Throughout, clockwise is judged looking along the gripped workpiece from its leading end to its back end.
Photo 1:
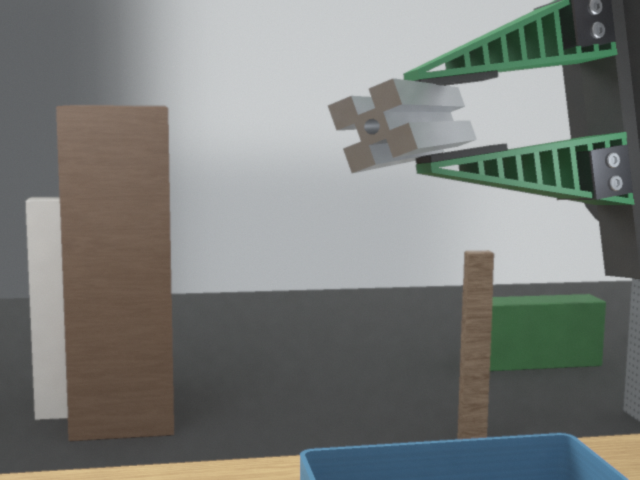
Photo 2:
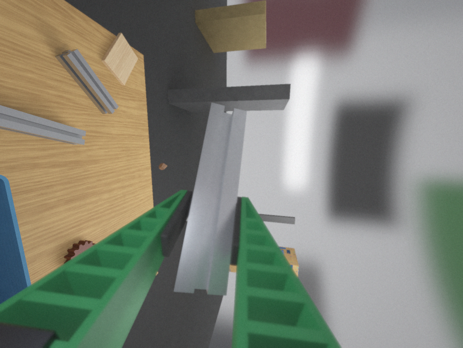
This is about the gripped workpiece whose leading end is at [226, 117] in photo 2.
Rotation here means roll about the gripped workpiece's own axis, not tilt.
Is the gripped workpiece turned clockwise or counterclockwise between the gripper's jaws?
Counterclockwise
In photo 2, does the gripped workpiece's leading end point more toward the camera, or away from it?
Away
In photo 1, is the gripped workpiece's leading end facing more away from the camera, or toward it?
Toward
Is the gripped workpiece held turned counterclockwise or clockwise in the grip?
Counterclockwise
